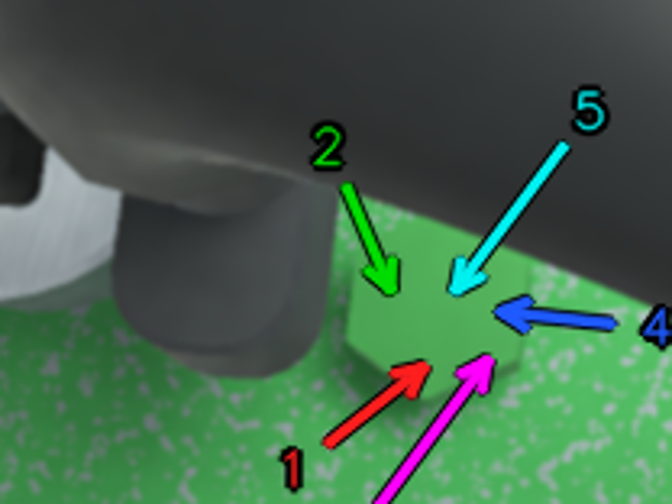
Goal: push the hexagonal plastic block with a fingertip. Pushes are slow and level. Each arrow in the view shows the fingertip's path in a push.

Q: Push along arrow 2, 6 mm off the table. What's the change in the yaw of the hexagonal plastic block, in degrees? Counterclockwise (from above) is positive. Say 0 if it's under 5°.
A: 29
